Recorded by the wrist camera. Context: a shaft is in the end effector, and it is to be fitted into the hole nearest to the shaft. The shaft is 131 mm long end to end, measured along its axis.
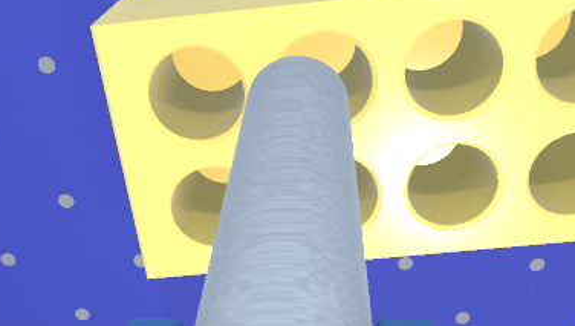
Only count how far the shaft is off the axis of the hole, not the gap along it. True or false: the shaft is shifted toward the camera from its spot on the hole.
False

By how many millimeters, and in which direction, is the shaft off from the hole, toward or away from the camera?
1.6 mm away from the camera

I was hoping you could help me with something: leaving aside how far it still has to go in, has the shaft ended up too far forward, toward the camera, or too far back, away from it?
back

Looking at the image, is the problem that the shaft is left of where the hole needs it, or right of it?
It's left of it.

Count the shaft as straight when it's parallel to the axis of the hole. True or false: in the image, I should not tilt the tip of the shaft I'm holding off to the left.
False

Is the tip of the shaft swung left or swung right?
It's swung right.

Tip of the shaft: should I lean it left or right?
Left.

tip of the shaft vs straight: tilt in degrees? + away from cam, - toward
-4°

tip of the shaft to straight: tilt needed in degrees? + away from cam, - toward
+4°

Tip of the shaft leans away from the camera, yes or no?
No
